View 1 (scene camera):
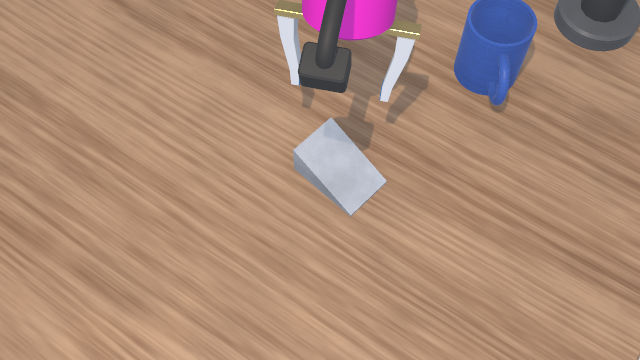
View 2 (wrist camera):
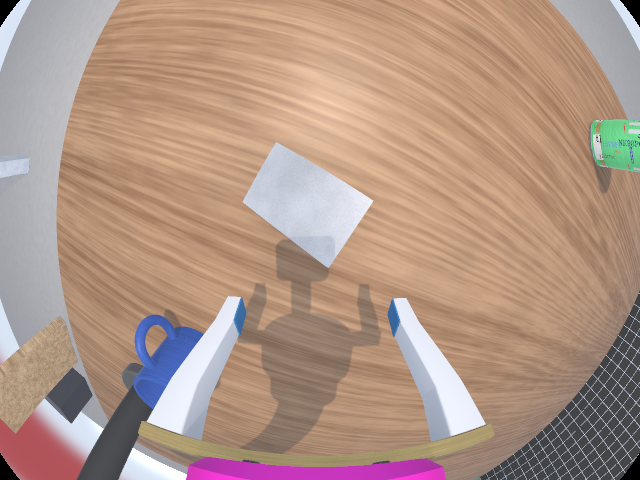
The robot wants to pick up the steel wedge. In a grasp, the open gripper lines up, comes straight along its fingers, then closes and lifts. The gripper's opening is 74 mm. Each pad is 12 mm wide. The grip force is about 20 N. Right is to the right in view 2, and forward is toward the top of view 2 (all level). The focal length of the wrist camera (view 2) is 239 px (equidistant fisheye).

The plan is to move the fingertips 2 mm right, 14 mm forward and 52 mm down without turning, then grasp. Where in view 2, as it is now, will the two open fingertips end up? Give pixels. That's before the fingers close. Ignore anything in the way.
(266, 247) and (374, 248)

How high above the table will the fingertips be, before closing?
25 mm

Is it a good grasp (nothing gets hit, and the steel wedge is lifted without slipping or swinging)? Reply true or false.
false
